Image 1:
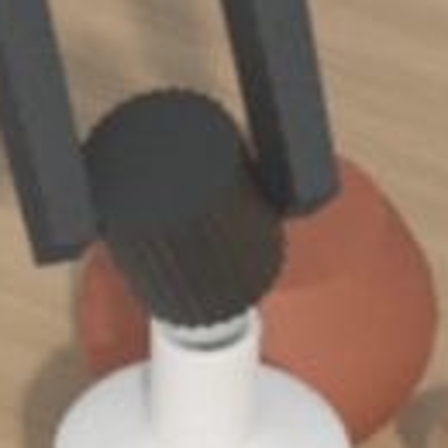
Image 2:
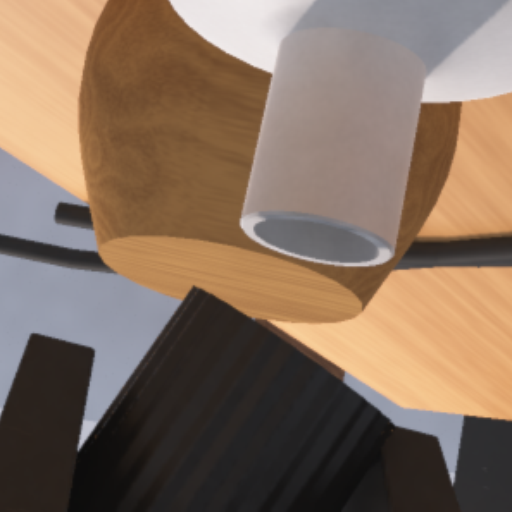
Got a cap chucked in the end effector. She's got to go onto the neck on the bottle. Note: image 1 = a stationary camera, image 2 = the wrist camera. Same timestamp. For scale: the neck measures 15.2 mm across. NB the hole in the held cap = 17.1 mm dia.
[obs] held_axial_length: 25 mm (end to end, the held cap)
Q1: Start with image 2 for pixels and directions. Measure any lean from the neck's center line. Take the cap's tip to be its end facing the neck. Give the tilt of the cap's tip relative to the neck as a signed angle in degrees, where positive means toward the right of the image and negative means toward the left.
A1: +23°
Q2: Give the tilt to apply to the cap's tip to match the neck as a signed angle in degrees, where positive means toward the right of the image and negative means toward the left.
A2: -23°
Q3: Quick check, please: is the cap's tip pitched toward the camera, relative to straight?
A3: Yes
